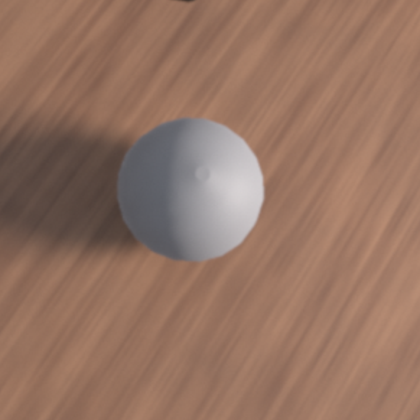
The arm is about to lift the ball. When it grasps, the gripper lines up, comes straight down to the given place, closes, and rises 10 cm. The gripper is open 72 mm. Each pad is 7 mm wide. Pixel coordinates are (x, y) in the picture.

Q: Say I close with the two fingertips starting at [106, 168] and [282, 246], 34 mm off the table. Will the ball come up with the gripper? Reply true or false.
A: true
